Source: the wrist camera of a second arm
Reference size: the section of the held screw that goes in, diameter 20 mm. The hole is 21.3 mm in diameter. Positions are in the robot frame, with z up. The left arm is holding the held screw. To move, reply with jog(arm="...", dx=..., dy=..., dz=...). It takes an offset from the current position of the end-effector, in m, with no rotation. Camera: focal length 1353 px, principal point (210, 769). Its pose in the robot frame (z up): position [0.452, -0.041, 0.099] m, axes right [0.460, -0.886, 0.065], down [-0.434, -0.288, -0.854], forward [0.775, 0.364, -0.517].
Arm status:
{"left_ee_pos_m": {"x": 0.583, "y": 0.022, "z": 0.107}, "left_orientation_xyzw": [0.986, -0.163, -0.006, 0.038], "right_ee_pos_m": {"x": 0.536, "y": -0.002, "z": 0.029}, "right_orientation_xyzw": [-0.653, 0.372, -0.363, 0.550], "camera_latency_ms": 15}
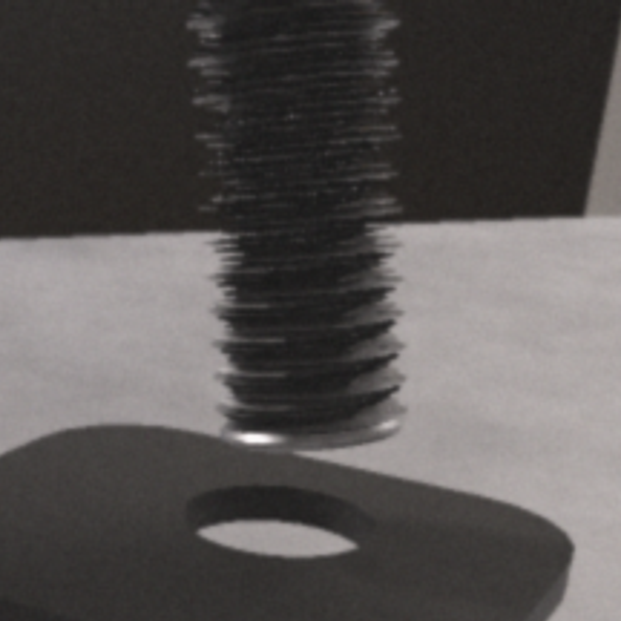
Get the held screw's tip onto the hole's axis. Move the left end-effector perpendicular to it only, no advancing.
jog(arm="left", dx=0.001, dy=0.003, dz=0.000)
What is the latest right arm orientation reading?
[-0.653, 0.372, -0.363, 0.550]
